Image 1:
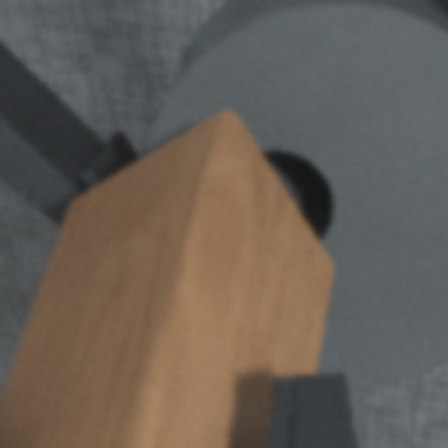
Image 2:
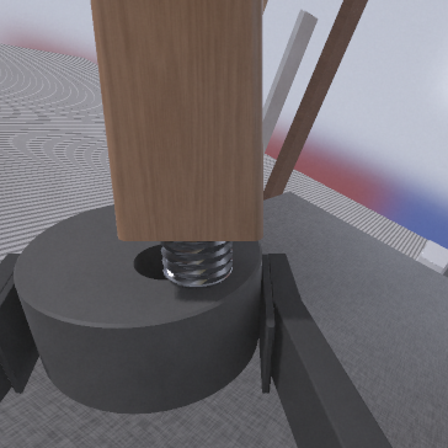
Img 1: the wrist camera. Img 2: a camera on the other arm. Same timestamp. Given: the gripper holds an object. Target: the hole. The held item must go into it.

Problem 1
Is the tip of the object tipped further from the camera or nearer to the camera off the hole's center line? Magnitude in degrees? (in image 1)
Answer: 0°

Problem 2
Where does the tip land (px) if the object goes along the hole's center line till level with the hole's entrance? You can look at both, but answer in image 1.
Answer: (214,199)

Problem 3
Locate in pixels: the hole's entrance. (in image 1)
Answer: (277,206)

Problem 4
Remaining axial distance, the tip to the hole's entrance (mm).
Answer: 0.7 mm

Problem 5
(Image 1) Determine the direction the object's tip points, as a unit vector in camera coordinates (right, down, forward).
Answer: [-0.02, -0.55, 0.83]

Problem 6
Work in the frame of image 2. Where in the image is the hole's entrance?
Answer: (169,260)

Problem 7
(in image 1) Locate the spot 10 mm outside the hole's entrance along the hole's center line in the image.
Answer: (273,231)

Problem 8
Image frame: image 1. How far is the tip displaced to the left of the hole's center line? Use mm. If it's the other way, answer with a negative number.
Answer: 9.2

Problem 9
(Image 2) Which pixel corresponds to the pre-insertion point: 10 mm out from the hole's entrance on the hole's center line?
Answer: (165,222)

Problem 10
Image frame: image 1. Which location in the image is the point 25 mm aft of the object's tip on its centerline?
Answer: (195,270)

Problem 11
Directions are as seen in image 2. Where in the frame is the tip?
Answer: (198,270)

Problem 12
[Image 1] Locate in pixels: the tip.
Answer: (214,200)

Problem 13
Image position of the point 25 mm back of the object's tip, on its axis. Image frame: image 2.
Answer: (192,162)

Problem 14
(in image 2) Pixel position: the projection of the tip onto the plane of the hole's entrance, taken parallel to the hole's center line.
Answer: (198,273)
